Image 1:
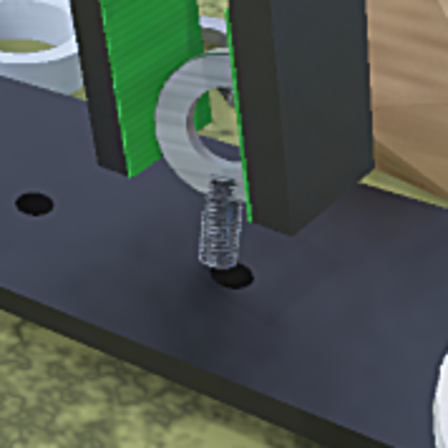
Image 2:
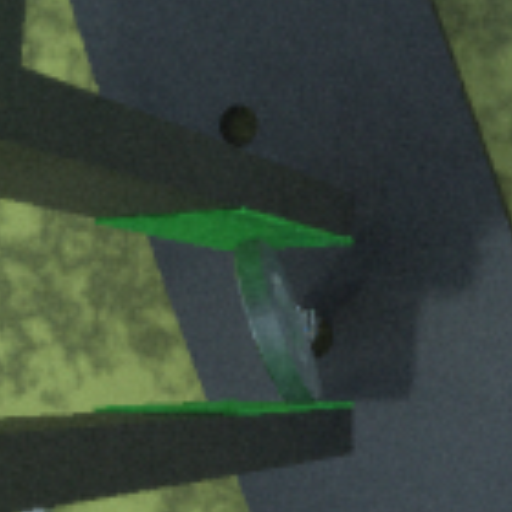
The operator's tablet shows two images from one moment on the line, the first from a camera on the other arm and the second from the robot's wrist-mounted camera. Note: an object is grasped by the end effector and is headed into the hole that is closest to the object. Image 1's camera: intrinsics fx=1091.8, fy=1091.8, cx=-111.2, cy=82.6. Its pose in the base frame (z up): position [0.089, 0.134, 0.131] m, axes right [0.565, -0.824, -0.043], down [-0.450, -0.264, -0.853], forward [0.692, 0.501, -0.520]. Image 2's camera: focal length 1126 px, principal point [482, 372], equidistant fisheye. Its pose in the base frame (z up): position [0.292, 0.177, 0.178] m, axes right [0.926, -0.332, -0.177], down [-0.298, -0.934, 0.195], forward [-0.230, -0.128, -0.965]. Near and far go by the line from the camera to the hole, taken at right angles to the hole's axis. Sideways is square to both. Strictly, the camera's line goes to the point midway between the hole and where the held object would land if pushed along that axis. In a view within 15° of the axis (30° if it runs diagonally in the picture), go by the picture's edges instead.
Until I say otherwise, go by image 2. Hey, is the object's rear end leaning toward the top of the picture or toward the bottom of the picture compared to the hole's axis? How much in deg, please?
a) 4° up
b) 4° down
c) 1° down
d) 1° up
a

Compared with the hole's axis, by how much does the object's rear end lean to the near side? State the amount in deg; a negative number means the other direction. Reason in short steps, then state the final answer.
Tip at [301, 325]
30 mm back along its center line: [268, 320]
If it were straight, that would be at [227, 360]
The difference has a component of 51.4 px to the near side
At about 6.91 px/mm, that's 51.4 / 6.91 = 7.4 mm
Its rear end leans asin(7.4 / 30) = 14° that way, so its tip points to the far side
Answer: 14
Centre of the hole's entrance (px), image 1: [231, 274]
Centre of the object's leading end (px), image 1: [217, 260]
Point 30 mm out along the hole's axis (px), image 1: [256, 118]
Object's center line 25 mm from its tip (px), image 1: [232, 113]
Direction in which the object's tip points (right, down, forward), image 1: [-0.01, 0.96, 0.29]
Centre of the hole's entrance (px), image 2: [313, 337]
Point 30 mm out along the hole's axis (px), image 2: [242, 374]
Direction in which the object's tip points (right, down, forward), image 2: [-0.01, -0.02, 1.00]
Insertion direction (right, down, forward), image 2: [0.18, -0.19, 0.96]
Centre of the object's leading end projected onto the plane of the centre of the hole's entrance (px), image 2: [306, 323]
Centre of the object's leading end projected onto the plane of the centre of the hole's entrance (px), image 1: [216, 270]

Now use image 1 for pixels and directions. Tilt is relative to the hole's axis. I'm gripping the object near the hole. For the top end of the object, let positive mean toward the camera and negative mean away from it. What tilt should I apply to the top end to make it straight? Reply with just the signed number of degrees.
15

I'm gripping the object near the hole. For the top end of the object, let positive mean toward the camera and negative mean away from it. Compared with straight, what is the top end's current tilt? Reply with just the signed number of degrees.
-15

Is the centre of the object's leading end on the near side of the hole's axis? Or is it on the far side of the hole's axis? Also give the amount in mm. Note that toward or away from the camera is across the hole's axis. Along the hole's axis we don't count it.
Far side, 0.3 mm
